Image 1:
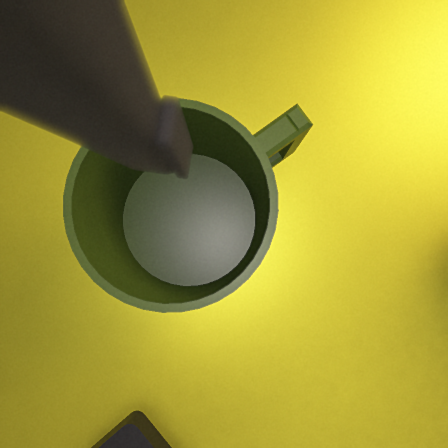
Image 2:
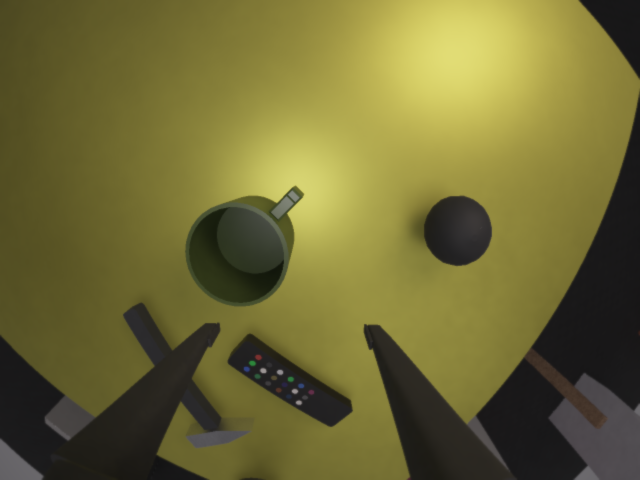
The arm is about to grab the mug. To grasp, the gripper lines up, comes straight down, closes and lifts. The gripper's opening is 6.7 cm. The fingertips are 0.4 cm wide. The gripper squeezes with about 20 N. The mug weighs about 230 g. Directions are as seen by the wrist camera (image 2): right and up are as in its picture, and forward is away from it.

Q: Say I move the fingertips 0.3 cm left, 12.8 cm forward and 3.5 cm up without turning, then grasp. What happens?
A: It's held firmly, and lifts cleanly.
